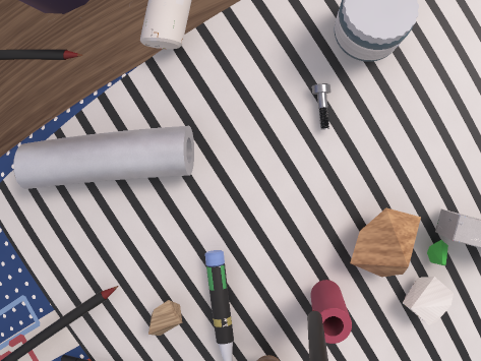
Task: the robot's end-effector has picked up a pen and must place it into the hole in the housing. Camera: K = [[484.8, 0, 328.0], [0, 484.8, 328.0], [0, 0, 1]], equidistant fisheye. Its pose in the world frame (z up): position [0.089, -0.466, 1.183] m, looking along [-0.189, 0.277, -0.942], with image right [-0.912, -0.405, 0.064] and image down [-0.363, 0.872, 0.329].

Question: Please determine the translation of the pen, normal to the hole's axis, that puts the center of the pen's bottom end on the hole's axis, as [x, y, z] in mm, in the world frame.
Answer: [-13.4, 4.7, 0.0]
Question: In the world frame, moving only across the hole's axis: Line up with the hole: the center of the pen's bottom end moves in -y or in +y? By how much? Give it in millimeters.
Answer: 4.7 mm +y
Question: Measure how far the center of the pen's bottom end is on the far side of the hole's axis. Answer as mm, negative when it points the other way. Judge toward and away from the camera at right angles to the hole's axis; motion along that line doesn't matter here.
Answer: -11.3
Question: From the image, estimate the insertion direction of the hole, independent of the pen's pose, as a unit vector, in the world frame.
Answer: [0.00, 0.00, -1.00]
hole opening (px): (333, 326)
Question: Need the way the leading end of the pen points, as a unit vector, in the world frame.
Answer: [-0.01, 0.00, -1.00]
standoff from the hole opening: 2.1 mm
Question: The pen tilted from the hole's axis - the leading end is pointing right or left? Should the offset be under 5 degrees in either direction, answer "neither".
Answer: neither
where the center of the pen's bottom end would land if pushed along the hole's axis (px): (313, 309)
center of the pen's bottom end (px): (313, 310)
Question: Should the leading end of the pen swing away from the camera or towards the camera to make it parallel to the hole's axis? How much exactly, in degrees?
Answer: 0.2 degrees towards
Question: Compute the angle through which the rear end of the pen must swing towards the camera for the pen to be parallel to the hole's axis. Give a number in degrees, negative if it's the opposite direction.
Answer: -0.2
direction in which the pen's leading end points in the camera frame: [-0.06, -0.33, 0.94]
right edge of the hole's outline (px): (343, 324)
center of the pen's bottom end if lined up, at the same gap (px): (333, 327)
